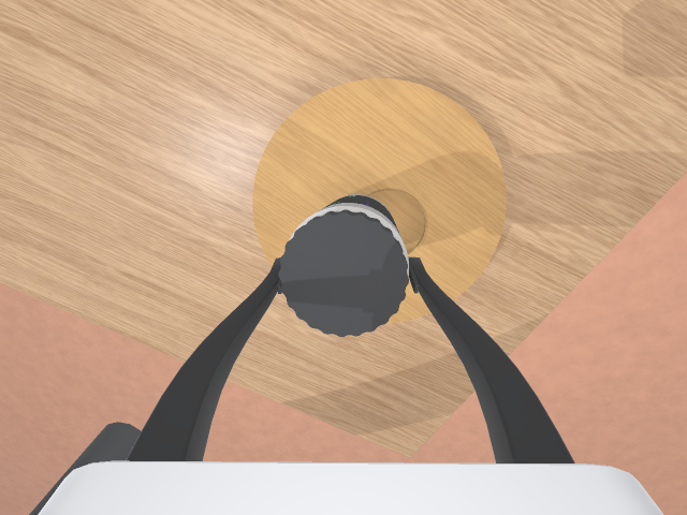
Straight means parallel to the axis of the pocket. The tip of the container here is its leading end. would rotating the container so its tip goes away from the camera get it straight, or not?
no

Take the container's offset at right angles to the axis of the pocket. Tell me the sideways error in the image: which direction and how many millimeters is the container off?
Left, 27 mm

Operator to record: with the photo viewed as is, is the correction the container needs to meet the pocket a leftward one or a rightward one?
Rightward
